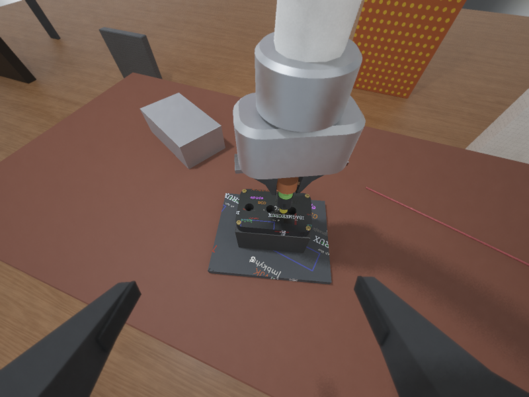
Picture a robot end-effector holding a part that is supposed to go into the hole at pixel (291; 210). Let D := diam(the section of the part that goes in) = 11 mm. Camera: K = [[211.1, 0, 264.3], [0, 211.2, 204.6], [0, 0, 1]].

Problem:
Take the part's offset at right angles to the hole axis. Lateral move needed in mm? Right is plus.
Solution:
11.4 mm

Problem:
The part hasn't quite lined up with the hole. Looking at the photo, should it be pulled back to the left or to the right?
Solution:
It should be pulled back to the right.

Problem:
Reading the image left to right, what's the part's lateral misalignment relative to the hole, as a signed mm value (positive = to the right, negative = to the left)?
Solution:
-11.4 mm

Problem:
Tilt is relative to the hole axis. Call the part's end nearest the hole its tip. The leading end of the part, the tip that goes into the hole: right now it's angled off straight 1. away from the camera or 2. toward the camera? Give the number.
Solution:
2

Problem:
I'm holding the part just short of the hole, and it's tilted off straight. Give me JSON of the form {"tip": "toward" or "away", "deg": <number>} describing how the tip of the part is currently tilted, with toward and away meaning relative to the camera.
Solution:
{"tip": "toward", "deg": 5}

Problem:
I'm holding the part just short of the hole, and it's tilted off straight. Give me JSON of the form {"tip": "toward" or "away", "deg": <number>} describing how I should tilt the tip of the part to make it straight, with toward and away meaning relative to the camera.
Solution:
{"tip": "away", "deg": 5}

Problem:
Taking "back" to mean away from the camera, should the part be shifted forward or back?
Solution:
back

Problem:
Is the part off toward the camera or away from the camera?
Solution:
toward the camera

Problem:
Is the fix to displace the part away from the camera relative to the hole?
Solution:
Yes
